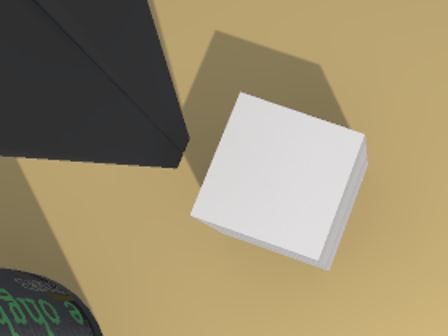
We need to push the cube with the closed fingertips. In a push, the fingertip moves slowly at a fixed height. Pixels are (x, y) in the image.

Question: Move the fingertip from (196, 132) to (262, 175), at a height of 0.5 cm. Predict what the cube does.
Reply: It slides along with almost no turn.
